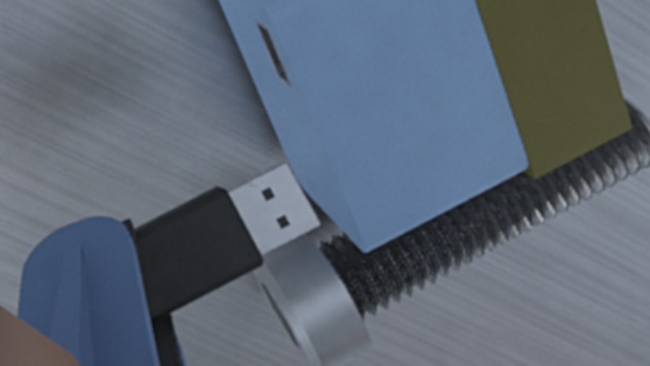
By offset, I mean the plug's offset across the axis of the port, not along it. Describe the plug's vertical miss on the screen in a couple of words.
Too far down
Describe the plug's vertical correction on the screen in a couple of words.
Move it up
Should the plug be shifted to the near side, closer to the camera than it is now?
No
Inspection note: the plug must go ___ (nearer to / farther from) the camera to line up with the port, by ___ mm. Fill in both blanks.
Farther from, 7 mm
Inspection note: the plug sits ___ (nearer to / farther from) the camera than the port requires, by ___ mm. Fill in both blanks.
Nearer to, 7 mm
